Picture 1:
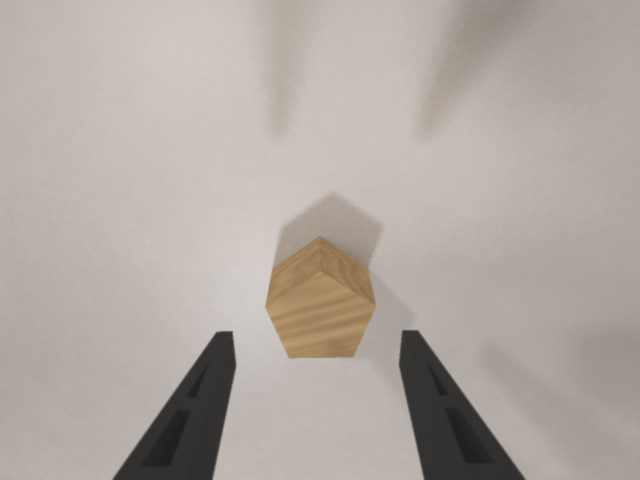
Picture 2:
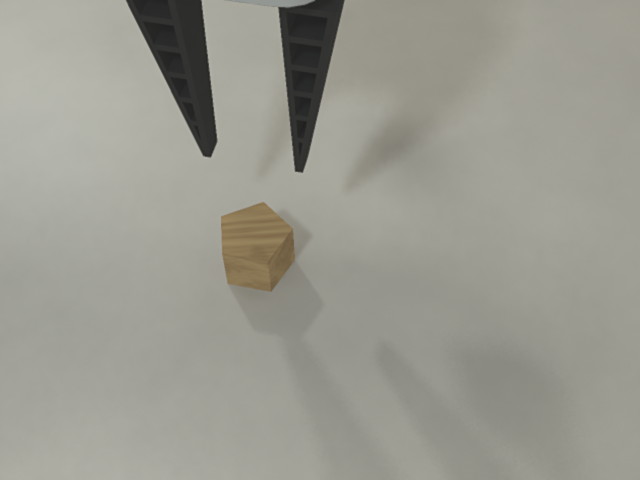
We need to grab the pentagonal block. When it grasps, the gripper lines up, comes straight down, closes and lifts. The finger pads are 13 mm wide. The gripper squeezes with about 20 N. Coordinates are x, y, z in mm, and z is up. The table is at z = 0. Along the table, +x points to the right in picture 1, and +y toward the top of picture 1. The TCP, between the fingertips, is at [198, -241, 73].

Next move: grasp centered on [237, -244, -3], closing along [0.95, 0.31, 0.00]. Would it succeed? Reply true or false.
false
